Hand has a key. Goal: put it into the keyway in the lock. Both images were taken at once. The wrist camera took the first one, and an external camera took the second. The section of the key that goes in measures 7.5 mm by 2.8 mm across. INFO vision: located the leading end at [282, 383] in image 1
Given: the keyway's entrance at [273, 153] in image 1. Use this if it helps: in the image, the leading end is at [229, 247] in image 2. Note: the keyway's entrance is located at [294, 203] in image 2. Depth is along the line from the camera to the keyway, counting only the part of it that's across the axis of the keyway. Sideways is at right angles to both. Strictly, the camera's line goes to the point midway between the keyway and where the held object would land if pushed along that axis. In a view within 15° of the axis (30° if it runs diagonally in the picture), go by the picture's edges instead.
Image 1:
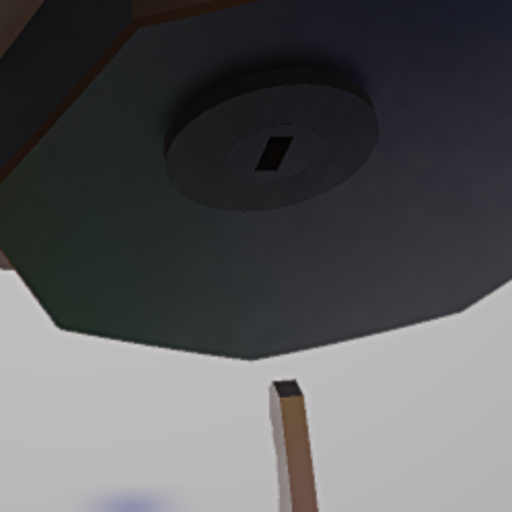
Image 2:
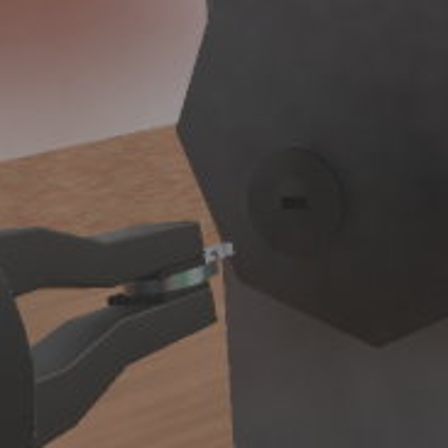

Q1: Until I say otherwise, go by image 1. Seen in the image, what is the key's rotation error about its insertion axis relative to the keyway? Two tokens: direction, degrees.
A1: anticlockwise 7
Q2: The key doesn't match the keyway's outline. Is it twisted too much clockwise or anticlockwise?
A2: anticlockwise
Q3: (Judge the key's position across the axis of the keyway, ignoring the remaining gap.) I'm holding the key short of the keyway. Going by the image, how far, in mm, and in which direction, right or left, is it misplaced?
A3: 4.3 mm, left
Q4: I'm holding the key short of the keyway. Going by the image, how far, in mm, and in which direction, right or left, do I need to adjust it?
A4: 4.3 mm, right
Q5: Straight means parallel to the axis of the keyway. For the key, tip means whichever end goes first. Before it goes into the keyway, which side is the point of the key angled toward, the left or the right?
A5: It's angled toward the right.
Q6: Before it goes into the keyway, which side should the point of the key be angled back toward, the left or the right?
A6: It should be angled back toward the left.
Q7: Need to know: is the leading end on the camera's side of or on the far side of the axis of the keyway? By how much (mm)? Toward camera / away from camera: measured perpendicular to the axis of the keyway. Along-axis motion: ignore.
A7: 3.0 mm to the camera's side
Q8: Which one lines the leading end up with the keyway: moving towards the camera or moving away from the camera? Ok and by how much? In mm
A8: 3.0 mm away
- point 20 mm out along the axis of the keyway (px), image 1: [300, 280]
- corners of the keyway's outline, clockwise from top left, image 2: [280, 197], [306, 197], [307, 209], [281, 209]
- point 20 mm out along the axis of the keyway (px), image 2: [258, 217]
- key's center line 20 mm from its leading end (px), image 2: [191, 265]
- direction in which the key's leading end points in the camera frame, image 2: [0.34, -0.03, 0.94]
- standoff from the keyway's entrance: 34.5 mm
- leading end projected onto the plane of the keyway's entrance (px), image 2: [291, 221]
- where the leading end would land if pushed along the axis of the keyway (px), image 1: [240, 148]
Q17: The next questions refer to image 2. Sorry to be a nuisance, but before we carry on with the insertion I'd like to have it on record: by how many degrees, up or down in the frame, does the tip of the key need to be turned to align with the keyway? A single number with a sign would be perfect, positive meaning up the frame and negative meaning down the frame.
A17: -2°
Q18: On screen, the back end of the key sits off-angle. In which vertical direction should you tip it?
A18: Up
